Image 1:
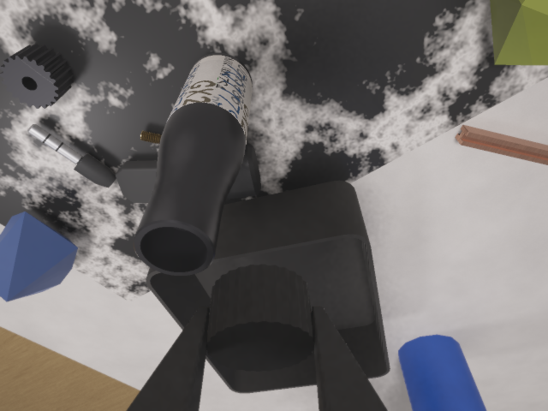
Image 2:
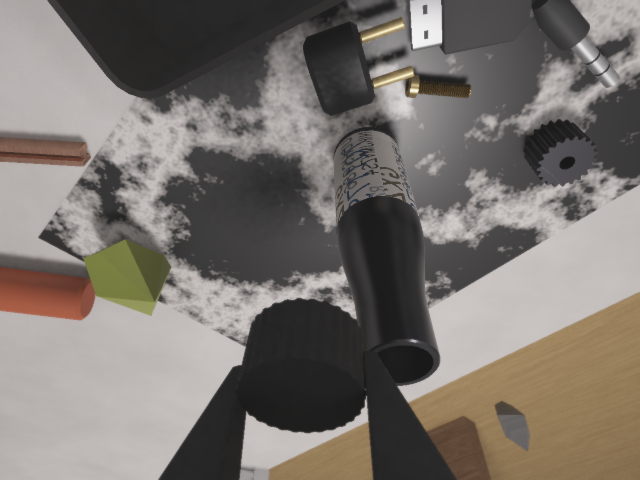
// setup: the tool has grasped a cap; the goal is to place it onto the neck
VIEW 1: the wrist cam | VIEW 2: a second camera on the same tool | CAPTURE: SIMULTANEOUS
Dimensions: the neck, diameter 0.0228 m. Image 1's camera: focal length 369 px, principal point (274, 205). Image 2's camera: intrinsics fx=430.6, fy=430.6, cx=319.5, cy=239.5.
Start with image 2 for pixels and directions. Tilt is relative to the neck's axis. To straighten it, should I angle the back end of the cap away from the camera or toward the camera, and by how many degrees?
Away from the camera, 3 degrees

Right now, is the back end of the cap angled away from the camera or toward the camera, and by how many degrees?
Toward the camera, 3 degrees

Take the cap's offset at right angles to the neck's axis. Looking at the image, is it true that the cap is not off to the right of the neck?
Yes

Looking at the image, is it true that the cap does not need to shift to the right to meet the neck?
No

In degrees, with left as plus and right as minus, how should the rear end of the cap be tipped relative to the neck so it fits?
-3°

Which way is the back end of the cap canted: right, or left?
It's canted left.

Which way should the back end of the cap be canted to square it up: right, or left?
It should be canted right.

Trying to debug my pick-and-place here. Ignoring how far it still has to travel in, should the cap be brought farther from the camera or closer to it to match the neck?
Farther

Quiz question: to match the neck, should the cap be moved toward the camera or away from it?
Away from it
